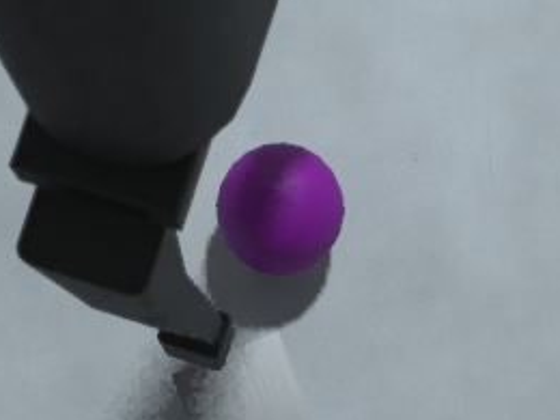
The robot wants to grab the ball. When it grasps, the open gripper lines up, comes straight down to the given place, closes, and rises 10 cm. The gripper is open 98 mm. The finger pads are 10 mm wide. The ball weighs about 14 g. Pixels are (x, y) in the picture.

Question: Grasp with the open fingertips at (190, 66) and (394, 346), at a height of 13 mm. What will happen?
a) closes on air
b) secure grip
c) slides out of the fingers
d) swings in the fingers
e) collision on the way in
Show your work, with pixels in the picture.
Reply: Way in: clear.
The fingers overlap it by 22 mm from their tips.
Width at the pads: 35 mm
Once gripped, the pads press on it head-on.
Weight: about 14 g
Center of mass: (280, 210), 4 mm horizontally from the middle of where it's gripped
The pads can hold that.
Answer: b
